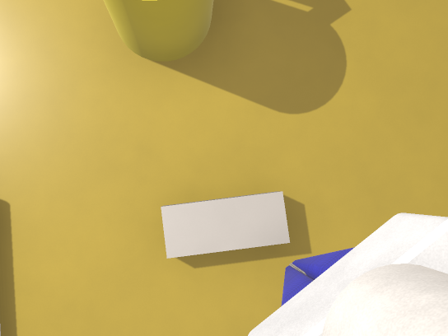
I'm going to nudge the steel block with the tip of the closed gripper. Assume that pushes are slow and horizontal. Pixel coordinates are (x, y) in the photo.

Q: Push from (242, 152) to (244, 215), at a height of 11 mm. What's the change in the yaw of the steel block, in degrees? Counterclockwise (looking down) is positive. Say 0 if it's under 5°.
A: -21
